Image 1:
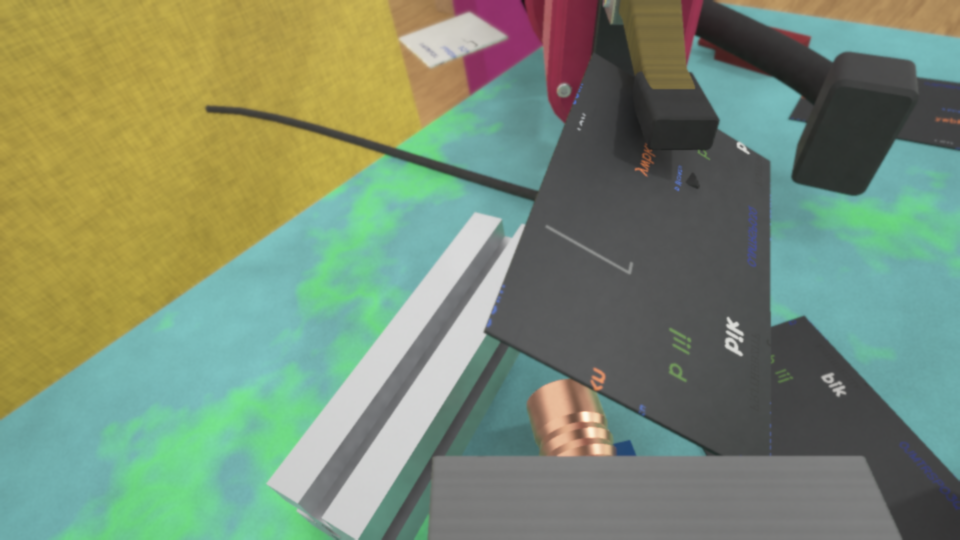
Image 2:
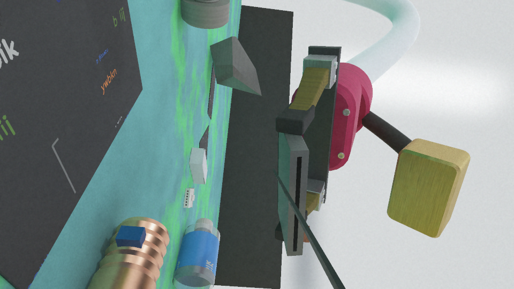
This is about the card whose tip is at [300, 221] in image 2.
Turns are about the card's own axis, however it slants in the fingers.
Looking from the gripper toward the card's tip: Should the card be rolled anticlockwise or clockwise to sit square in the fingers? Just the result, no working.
clockwise
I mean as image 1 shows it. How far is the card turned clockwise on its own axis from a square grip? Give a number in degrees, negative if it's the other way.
27
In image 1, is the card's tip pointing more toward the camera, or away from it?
toward
